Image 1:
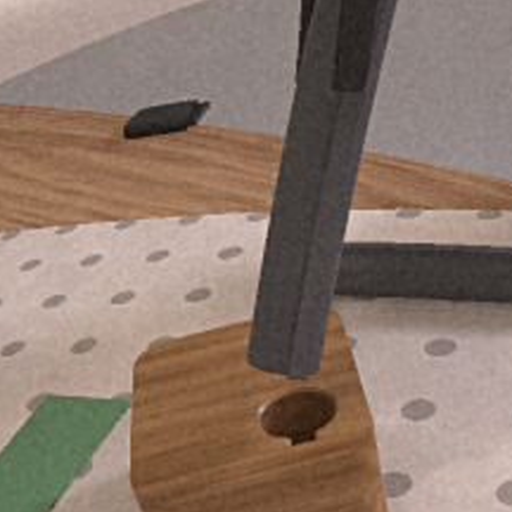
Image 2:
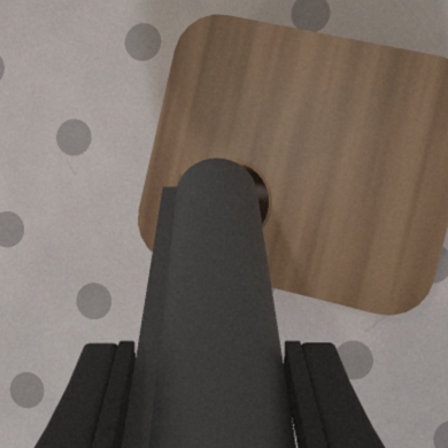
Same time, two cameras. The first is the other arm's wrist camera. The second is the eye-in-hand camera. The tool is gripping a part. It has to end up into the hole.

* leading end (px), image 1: (282, 365)
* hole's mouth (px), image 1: (296, 411)
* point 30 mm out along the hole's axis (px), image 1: (274, 310)
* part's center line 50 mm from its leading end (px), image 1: (320, 159)
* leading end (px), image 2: (216, 195)
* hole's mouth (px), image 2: (228, 201)
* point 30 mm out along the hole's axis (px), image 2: (204, 197)
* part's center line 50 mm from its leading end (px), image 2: (219, 311)
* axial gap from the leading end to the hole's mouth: 15 mm
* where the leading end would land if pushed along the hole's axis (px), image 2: (227, 197)
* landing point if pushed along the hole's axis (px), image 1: (293, 413)

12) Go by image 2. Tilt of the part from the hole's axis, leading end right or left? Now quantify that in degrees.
left, 9.9°

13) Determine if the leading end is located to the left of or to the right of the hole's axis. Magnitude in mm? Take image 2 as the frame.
0 mm

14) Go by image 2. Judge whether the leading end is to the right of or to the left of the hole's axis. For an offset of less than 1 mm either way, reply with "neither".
neither

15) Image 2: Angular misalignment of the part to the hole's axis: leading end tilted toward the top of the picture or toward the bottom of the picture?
up

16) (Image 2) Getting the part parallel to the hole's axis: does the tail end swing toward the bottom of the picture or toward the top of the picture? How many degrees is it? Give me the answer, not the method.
up, 23.8°

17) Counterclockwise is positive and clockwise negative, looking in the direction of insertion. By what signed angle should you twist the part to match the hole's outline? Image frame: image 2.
-10.9°

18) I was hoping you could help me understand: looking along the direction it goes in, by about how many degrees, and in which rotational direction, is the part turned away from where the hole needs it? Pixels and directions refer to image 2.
10.9° counterclockwise

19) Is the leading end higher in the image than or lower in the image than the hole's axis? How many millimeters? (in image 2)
higher, 1 mm
